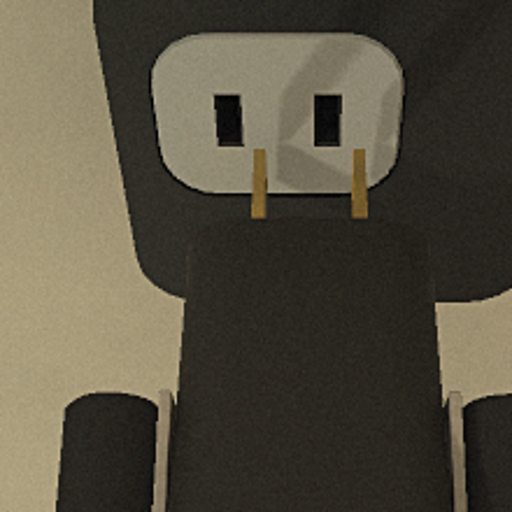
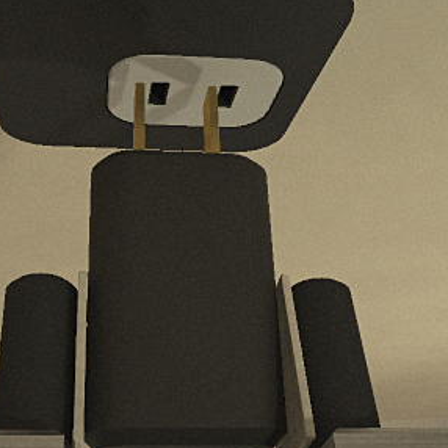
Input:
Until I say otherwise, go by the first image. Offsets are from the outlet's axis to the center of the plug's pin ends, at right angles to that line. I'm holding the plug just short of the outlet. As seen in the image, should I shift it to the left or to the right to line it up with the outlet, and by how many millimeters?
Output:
To the left, 4.1 mm

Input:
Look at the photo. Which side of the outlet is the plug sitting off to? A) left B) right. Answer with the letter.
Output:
B

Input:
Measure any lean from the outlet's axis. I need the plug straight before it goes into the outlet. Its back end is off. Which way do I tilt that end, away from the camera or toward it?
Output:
Toward the camera.

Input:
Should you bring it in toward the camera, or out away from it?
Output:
In toward the camera

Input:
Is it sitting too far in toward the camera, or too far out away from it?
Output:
Too far out away from it

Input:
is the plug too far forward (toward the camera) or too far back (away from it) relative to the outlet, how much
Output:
too far back, 4.8 mm
